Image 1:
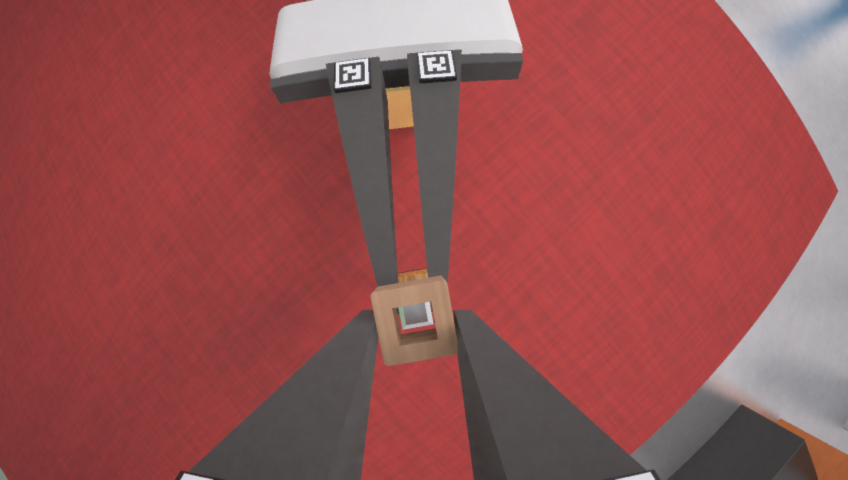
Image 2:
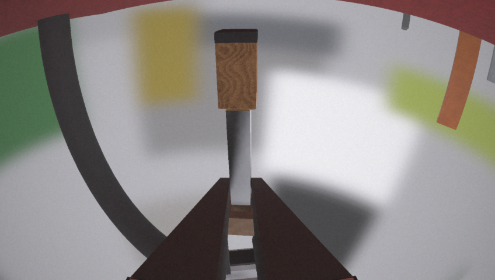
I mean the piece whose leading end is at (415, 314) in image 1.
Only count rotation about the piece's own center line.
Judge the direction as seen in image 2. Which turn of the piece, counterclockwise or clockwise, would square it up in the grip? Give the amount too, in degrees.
counterclockwise, 10 deg

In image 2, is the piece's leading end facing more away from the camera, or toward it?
toward

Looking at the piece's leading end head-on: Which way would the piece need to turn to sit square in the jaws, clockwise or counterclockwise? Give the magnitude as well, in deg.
counterclockwise, 10 deg

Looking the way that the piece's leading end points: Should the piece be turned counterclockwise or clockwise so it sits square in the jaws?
clockwise

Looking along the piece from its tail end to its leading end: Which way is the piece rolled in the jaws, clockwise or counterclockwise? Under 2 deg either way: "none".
counterclockwise
